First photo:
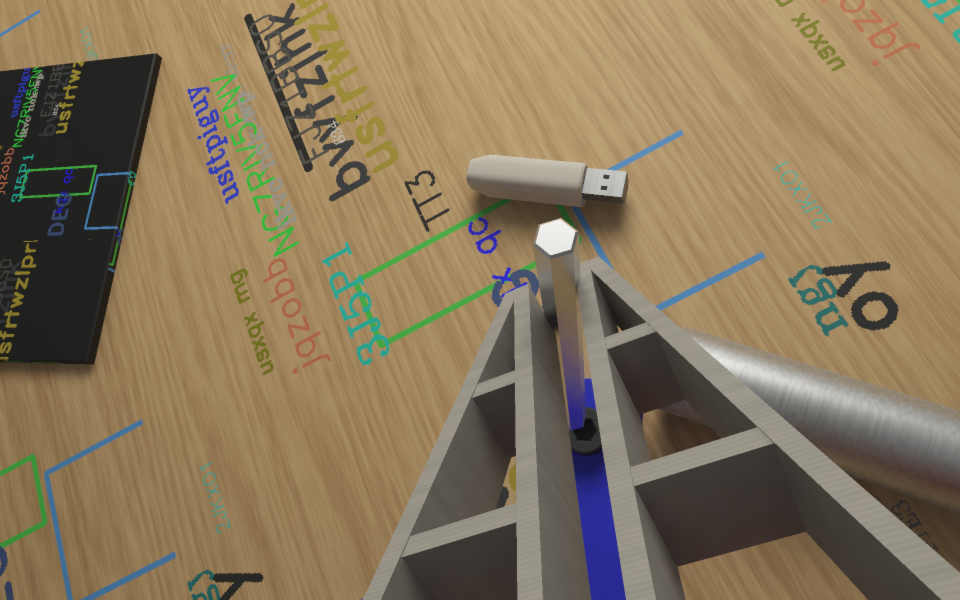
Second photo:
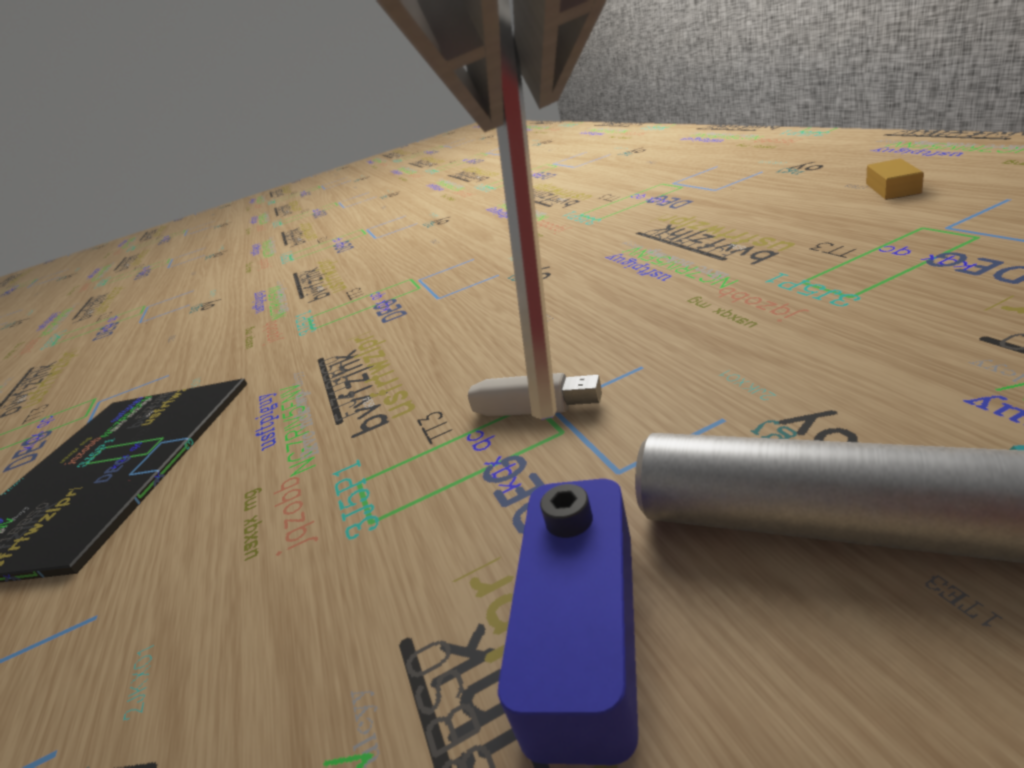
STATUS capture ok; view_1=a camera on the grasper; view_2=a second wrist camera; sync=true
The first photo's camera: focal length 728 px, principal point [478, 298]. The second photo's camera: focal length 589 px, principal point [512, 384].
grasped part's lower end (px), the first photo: [573, 418]
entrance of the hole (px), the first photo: [584, 429]
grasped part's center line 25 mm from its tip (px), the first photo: [570, 384]
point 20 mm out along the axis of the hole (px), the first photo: [572, 418]
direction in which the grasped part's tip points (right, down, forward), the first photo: [0.14, 0.40, 0.90]
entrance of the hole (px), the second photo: [563, 499]
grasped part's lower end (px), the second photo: [544, 414]
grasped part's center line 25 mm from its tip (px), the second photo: [531, 299]
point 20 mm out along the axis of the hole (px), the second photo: [544, 430]
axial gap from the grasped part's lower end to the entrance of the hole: 24.6 mm
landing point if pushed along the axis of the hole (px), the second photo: [567, 500]
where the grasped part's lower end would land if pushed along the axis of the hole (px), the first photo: [588, 432]

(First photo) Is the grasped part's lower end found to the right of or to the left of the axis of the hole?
right

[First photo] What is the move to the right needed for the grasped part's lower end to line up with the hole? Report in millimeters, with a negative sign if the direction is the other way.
-0.9

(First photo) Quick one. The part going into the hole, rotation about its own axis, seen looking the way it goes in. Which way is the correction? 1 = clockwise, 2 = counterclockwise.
1

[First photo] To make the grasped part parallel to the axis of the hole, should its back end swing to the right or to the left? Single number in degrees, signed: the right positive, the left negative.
-7

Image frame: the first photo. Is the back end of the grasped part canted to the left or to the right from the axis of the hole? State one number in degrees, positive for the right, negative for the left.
7

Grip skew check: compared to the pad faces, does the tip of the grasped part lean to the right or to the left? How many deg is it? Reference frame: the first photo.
14° left

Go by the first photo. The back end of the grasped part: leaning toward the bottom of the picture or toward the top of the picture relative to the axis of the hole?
up

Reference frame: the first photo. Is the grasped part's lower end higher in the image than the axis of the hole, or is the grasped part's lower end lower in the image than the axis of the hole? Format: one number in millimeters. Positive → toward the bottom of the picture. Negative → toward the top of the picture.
0.6

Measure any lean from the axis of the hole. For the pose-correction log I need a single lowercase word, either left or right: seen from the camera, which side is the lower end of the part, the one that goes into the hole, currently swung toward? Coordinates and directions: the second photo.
left

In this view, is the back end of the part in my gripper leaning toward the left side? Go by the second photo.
No
